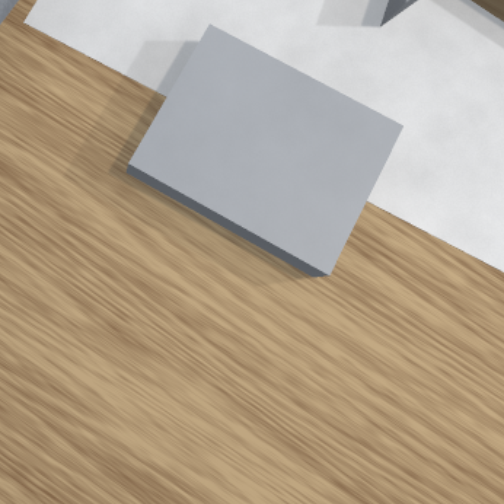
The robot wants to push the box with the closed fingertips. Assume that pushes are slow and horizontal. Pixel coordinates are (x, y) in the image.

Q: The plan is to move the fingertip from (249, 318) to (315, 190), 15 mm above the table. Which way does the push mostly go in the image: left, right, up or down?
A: up

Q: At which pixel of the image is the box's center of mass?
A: (261, 149)

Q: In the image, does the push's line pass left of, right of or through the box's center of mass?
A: Right of it

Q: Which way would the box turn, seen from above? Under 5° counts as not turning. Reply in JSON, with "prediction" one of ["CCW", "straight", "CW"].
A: {"prediction": "CCW"}
